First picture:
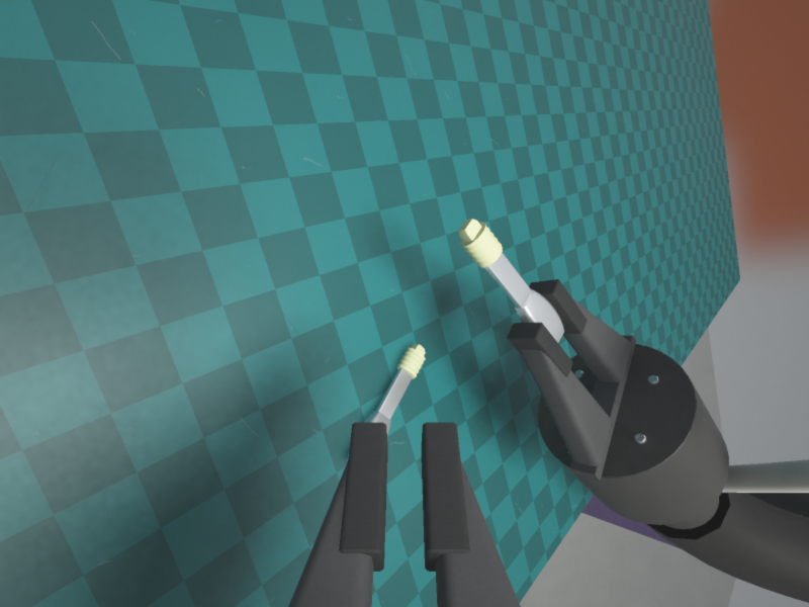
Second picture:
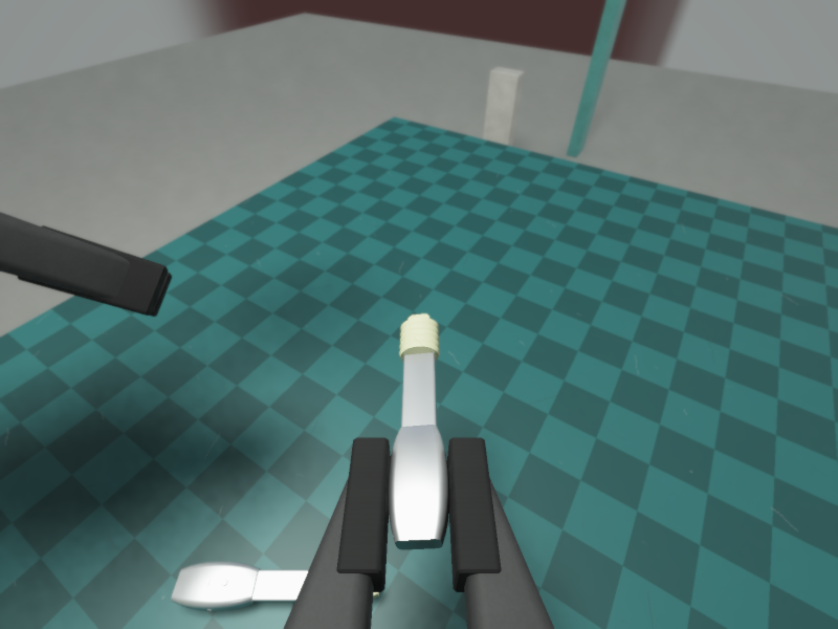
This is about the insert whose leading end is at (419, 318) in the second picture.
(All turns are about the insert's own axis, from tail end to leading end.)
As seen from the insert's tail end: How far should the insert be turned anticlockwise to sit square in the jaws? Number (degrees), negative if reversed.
-8
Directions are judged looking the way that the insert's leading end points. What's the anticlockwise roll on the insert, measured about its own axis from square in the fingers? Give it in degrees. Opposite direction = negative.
+8
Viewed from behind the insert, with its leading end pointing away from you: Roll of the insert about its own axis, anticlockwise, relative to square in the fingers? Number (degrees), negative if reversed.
+8
